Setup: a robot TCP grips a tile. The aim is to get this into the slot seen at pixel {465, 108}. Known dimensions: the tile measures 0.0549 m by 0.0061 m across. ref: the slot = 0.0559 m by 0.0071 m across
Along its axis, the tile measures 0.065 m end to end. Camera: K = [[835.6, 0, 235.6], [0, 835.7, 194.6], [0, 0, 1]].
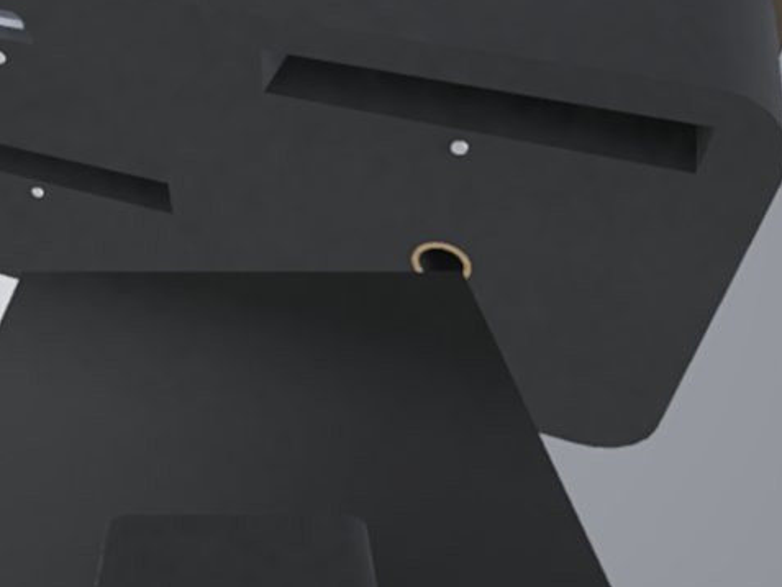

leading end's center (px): (242, 291)
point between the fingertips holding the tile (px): (236, 579)
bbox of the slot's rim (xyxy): [261, 49, 715, 174]
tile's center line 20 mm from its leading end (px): (243, 394)
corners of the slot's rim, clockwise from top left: (261, 49), (715, 127), (696, 174), (262, 92)
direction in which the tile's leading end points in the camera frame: [0.00, -0.43, 0.90]
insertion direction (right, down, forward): [0.38, -0.64, 0.67]
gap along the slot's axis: 0.0267 m
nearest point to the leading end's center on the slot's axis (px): (417, 249)
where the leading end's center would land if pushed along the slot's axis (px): (309, 162)
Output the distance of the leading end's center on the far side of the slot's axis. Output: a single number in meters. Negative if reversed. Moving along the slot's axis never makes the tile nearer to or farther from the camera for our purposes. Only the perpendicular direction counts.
+0.0196
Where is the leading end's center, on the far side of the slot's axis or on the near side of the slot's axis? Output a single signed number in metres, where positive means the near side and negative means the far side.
-0.0196
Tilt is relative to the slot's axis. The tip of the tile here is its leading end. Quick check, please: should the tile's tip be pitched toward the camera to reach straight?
Yes
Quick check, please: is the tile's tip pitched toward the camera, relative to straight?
No
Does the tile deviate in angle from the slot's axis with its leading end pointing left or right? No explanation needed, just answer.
left
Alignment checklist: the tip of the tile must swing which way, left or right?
right
